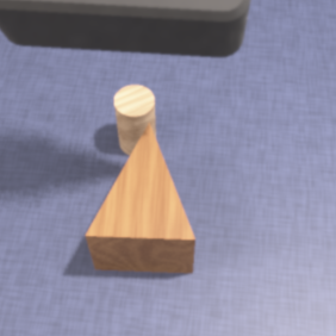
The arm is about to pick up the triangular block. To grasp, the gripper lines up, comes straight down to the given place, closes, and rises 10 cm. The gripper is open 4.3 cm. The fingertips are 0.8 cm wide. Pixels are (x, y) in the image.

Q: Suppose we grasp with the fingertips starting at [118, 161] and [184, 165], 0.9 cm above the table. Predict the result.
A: It's held firmly, and lifts cleanly.
